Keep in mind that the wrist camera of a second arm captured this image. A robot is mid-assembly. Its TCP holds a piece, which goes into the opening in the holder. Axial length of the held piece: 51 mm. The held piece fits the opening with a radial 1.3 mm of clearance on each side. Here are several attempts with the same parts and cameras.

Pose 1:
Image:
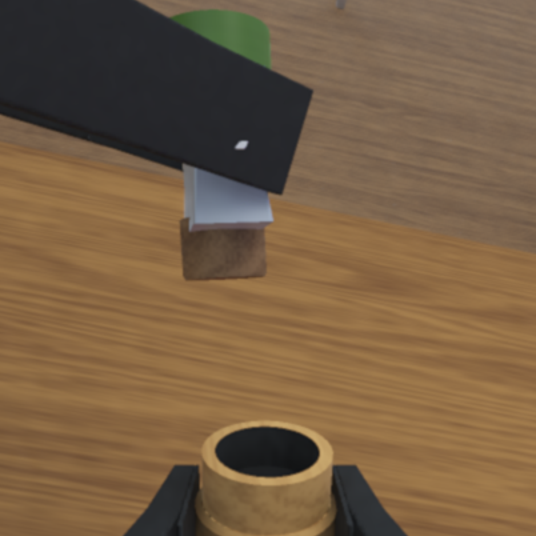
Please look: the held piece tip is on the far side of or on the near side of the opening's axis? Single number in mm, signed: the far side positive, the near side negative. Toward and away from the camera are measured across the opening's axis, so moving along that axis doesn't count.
24.7
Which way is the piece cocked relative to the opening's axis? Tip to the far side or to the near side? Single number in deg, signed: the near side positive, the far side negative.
14.7
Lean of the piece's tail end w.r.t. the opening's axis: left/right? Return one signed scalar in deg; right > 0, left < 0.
-3.9
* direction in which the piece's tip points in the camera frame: [0.05, 0.99, 0.10]

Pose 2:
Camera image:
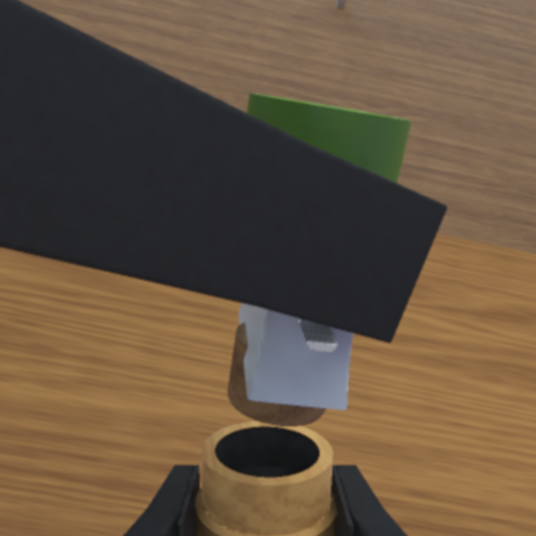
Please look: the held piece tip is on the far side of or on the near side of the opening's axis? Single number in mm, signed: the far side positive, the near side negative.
-5.4
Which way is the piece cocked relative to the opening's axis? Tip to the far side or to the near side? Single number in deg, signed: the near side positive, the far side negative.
-3.1
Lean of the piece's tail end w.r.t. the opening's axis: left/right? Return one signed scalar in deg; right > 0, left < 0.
7.6
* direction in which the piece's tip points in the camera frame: [-0.15, 0.90, 0.40]

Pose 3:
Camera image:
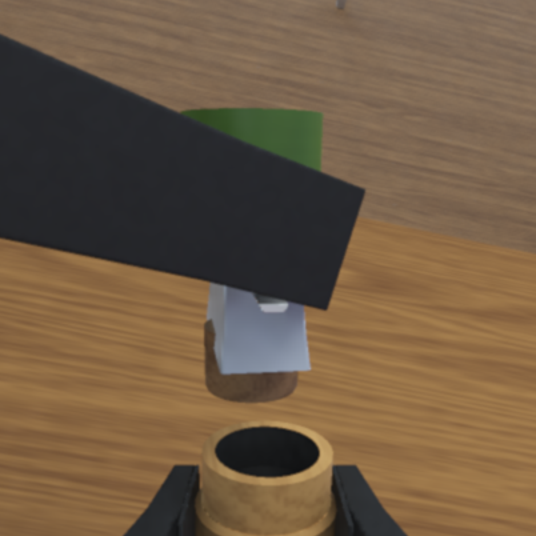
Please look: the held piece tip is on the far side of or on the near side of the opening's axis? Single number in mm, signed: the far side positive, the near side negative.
4.8
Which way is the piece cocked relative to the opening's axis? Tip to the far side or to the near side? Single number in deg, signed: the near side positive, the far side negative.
2.1
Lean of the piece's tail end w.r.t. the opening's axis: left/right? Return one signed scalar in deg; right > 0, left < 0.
-0.9
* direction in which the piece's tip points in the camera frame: [-0.01, 0.95, 0.32]
